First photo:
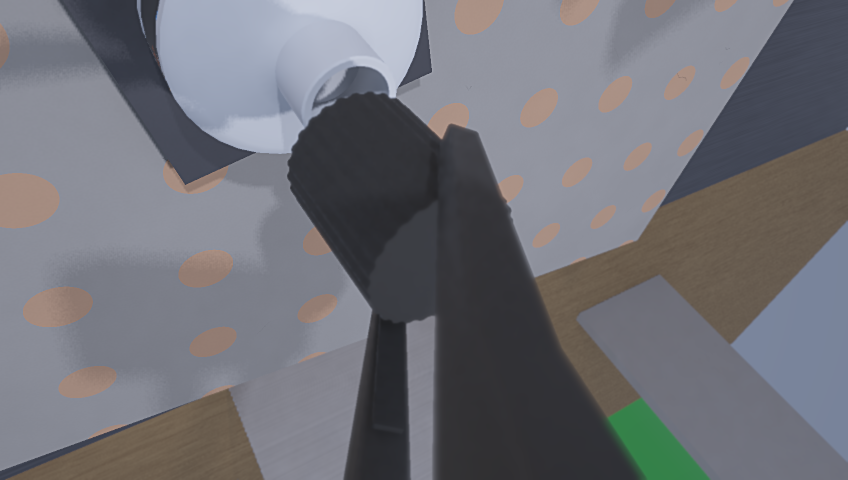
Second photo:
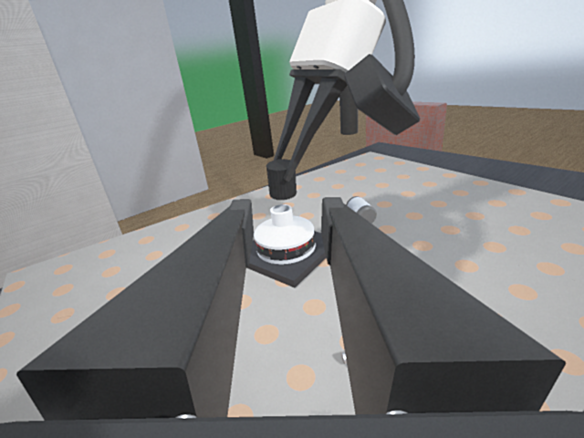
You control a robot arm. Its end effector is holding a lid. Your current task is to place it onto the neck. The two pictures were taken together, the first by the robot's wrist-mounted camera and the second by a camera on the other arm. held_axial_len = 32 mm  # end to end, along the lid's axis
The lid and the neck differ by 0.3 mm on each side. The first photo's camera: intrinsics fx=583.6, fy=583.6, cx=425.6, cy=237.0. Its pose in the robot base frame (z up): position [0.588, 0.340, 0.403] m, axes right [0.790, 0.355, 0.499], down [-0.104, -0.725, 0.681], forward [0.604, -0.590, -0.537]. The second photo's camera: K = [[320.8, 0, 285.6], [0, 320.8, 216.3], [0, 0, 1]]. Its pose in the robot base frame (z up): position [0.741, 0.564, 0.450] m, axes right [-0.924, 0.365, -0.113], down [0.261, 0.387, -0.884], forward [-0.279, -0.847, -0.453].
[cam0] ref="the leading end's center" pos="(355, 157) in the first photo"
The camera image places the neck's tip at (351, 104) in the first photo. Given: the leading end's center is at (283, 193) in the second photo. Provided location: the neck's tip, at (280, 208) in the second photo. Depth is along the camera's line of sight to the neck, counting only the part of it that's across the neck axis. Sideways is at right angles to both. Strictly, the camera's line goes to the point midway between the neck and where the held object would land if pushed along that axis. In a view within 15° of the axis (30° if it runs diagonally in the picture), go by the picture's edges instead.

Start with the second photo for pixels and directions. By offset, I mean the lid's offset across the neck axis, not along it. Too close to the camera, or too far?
Too far.

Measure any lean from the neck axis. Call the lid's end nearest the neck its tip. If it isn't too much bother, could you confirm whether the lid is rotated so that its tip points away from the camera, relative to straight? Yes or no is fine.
Yes

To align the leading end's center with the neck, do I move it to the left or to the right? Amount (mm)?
Left, 4.2 mm

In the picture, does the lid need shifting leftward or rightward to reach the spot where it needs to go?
It needs shifting leftward.

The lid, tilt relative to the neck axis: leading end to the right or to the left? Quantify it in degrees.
Left, 2°

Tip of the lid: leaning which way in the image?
Left
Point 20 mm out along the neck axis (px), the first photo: (396, 162)
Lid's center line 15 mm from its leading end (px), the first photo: (393, 201)
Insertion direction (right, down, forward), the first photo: [-0.50, -0.68, 0.54]
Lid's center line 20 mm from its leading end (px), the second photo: (281, 175)
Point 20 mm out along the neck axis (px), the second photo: (278, 190)
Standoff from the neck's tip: 14.4 mm
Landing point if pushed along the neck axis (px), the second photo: (284, 206)
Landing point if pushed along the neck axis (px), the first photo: (325, 115)

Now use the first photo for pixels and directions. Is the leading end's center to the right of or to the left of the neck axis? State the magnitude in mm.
Left, 5.8 mm

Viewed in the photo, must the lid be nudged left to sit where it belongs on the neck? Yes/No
No
